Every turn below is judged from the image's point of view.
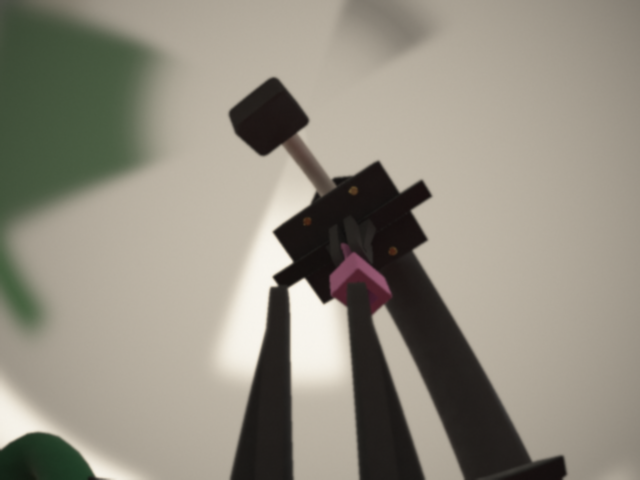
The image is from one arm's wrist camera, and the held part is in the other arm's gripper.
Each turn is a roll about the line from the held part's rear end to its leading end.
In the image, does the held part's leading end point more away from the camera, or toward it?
Toward
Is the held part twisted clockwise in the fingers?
No
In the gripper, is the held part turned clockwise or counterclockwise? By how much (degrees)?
15 degrees counterclockwise
